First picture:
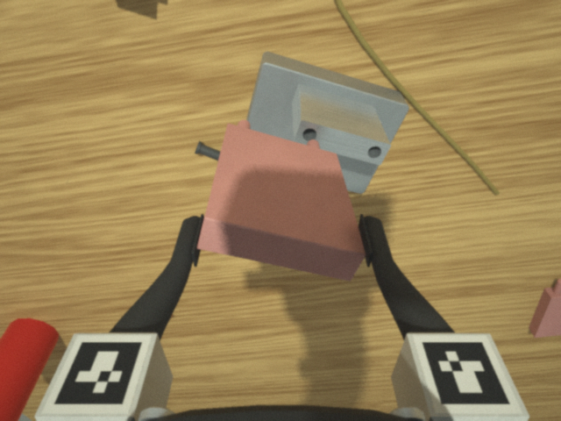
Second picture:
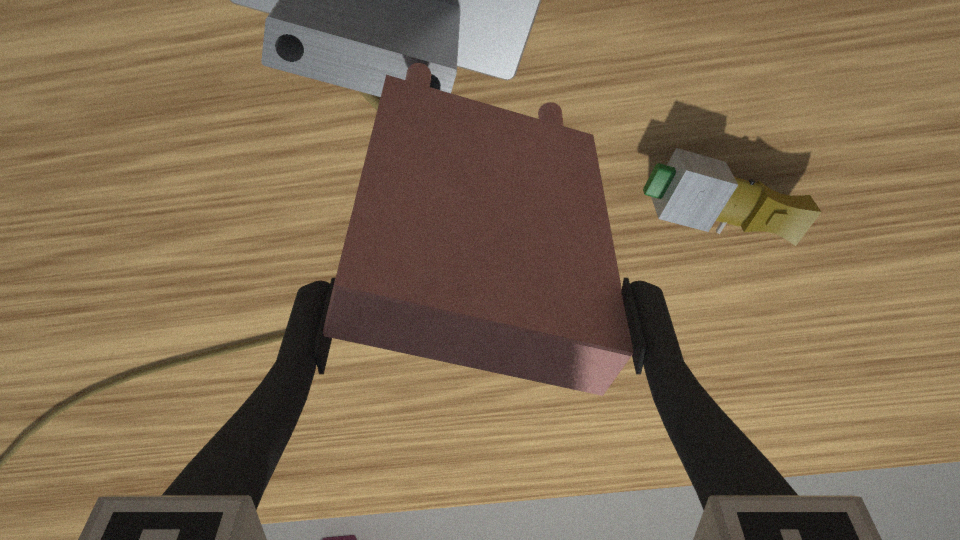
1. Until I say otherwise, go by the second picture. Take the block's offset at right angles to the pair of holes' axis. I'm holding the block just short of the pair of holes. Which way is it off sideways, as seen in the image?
Right.

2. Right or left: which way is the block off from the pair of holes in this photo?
It's off to the right.

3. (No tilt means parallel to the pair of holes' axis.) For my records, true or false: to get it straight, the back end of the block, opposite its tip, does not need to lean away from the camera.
True

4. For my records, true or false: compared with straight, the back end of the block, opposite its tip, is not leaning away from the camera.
False

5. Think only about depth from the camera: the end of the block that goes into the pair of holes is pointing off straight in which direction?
Toward the camera

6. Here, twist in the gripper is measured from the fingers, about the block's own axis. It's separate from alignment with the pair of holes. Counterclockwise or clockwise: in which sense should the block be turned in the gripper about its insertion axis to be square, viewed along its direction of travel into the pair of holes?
Counterclockwise
